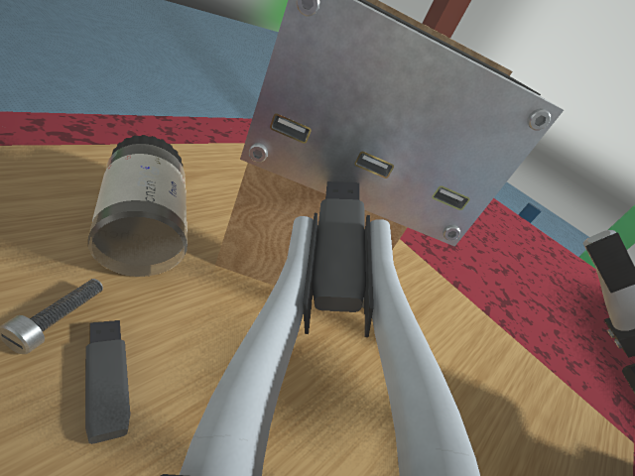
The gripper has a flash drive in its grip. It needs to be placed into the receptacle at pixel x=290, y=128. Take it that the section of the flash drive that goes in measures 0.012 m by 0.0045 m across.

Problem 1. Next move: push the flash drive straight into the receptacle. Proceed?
No. Swing the flash drive's back end 9 degrees closer to the camera, pivoting on its leading end. Twist it 22 degrees clockwise, as seen from its back end. Move the flash drive 22.2 mm left and 17.2 mm closer to the camera. Then slide it straight in.
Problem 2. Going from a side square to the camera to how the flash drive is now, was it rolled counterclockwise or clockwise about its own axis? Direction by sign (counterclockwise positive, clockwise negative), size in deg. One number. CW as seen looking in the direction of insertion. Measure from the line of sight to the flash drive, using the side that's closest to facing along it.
0
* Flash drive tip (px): (343, 186)
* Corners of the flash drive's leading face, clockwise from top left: (327, 181), (359, 182), (358, 192), (327, 190)
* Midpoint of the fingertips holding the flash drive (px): (341, 230)
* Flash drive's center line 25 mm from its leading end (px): (341, 233)
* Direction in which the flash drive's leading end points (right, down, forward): [0.06, -0.70, 0.71]
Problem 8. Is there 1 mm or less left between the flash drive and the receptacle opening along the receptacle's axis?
Yes
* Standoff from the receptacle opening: 0.5 mm
